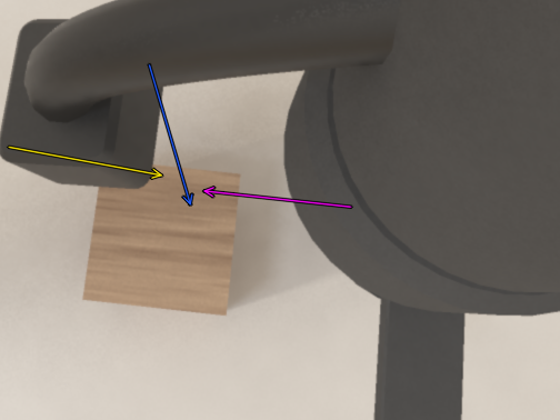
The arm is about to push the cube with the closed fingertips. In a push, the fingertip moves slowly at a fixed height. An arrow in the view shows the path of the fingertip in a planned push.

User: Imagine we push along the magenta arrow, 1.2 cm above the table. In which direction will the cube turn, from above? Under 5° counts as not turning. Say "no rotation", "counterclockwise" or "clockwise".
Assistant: counterclockwise
